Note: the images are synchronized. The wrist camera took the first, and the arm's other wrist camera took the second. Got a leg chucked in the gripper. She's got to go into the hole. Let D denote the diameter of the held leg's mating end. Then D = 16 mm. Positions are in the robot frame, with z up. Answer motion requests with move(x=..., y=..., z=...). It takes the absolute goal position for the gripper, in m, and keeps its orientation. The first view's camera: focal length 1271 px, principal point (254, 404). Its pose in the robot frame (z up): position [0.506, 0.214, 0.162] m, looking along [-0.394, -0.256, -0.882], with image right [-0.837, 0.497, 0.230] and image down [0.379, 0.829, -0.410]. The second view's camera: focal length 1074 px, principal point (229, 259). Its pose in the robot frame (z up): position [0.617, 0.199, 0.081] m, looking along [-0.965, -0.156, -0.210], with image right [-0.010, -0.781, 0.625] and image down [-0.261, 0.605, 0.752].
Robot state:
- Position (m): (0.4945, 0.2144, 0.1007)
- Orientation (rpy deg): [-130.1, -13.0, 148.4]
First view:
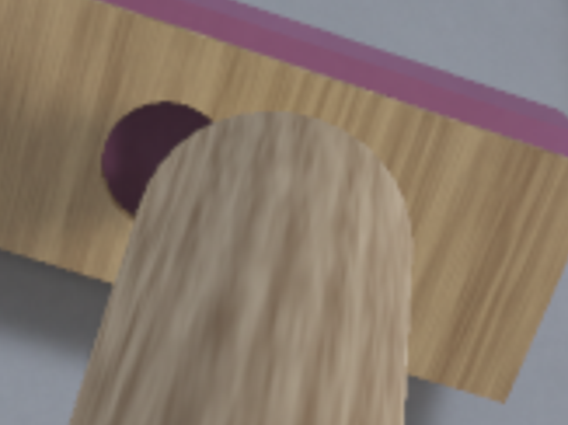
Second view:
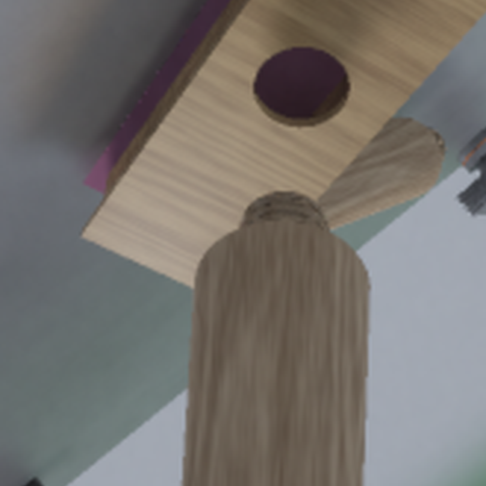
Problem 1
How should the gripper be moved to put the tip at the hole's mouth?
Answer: move(x=0.4962, y=0.1961, z=0.0831)
